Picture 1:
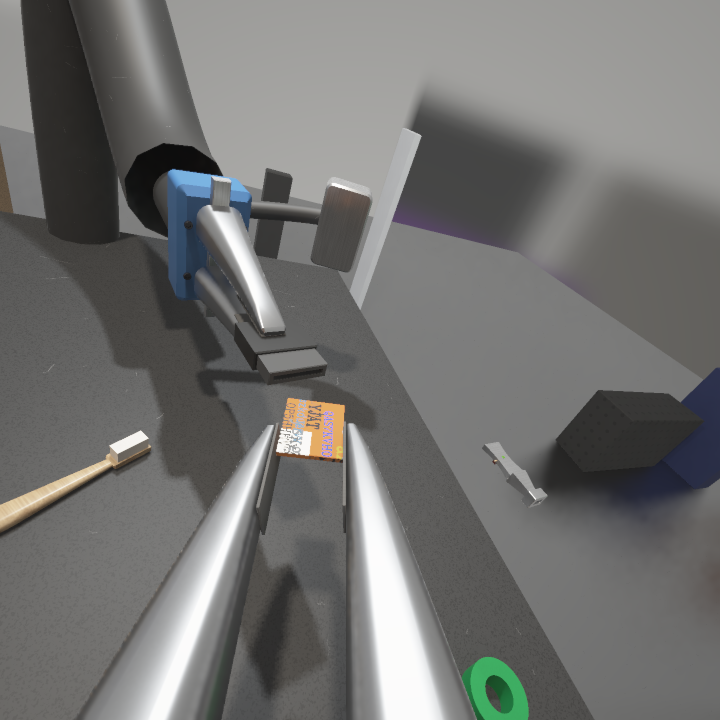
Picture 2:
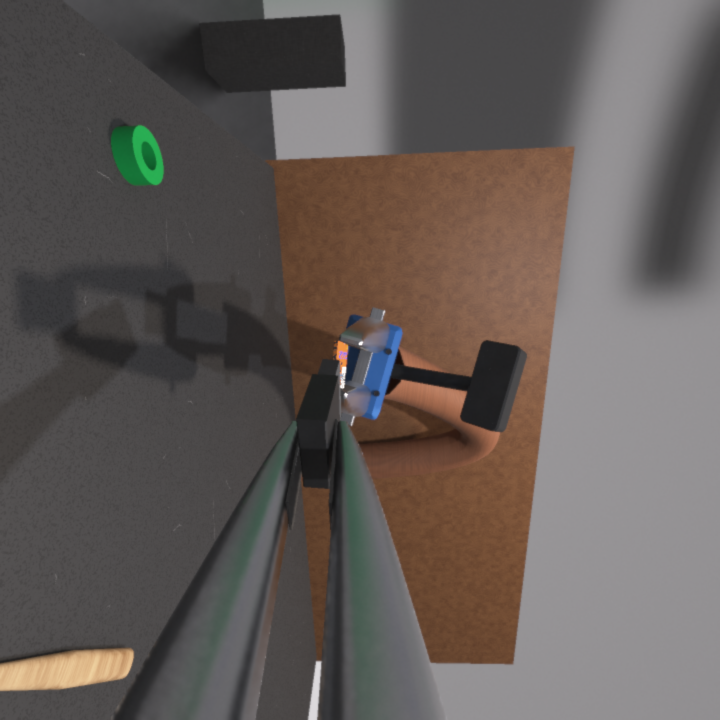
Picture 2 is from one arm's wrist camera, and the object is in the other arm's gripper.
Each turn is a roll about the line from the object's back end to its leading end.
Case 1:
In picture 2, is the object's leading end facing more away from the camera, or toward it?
toward
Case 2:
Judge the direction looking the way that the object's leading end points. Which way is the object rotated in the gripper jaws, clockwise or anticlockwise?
clockwise
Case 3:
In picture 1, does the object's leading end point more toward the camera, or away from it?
away
